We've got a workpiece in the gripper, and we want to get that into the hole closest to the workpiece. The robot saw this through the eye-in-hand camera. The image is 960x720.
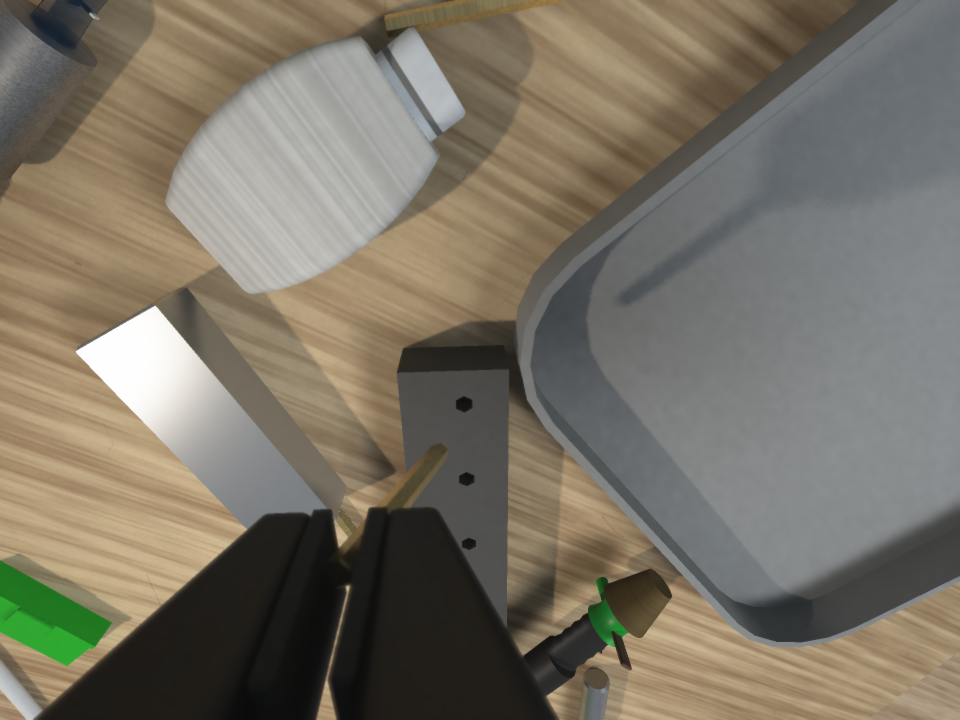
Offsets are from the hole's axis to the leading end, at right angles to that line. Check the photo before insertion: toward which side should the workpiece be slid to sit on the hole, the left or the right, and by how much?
The right, 5.4 mm
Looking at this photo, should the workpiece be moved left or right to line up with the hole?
It should be moved right.
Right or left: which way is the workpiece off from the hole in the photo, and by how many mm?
Left, 5.4 mm
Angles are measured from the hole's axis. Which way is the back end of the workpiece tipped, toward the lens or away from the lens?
Toward the lens
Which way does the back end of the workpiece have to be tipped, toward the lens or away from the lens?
Away from the lens
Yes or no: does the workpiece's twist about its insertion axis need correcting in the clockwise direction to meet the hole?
No
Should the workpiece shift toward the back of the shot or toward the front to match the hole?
Toward the back
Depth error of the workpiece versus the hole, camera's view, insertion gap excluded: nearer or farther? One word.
nearer
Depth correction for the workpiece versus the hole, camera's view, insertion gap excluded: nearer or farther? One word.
farther
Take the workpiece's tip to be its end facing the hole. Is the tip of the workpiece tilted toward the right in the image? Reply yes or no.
yes
